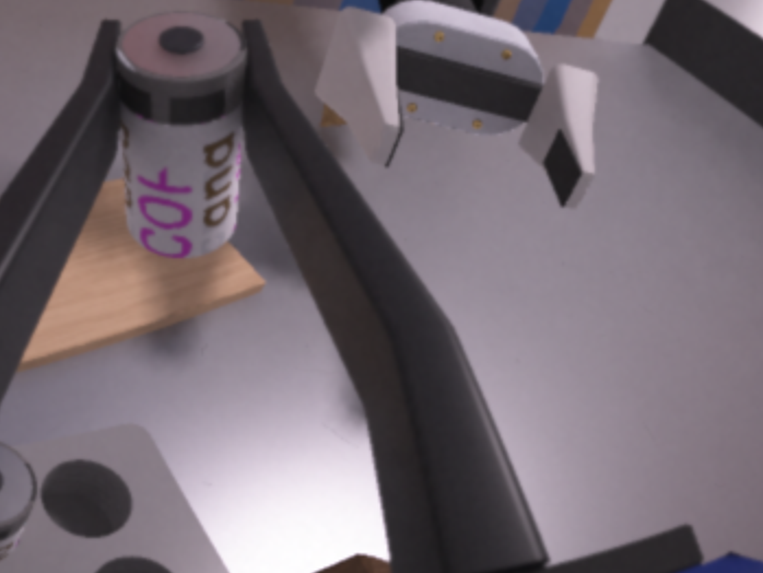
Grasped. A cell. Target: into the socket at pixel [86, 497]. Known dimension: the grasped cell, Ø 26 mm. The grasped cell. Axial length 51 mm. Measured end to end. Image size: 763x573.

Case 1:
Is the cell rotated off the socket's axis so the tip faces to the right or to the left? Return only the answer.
right
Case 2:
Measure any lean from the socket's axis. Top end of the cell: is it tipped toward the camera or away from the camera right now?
toward
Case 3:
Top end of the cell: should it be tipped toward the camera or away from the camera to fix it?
away
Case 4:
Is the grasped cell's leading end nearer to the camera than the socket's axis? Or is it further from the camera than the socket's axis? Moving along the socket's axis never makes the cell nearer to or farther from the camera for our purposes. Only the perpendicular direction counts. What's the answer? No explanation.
further
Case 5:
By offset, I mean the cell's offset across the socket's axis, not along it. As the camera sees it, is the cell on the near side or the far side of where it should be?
the far side
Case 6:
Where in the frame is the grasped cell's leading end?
(181,218)
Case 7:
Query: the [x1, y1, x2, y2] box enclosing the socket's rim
[40, 459, 132, 537]
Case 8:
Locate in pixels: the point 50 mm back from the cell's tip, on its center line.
(181,42)
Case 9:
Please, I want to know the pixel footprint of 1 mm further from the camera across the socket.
2.9
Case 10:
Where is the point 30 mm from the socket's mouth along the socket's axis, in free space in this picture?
(112,449)
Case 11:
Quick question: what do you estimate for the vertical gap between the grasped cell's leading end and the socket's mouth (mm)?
87 mm
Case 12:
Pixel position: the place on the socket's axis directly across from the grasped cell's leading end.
(180,314)
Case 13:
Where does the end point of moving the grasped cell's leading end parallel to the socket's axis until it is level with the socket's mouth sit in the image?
(95,413)
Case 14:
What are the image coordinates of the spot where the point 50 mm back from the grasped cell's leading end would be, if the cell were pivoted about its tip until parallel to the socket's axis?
(254,40)
